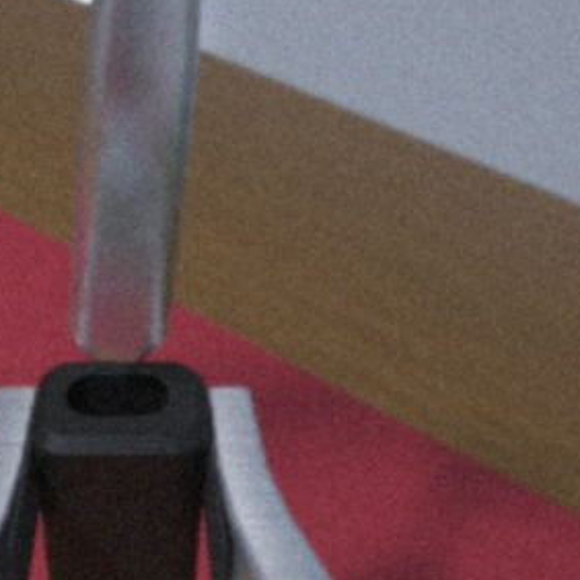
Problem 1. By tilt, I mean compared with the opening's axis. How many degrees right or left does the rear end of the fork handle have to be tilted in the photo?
5° left.
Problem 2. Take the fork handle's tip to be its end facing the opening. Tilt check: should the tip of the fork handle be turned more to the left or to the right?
right
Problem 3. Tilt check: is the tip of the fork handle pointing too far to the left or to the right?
left
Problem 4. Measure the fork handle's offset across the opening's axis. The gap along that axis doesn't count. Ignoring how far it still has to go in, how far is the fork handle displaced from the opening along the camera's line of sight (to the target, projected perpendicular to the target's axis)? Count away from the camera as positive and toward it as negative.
-2.1 mm
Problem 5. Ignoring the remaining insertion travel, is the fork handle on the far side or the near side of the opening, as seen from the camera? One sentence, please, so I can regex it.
It is on the near side.
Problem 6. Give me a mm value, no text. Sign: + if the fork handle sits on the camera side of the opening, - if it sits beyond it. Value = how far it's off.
2.1
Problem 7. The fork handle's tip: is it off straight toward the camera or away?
Toward, by 10°.
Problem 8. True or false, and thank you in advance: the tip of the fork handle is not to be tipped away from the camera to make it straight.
False
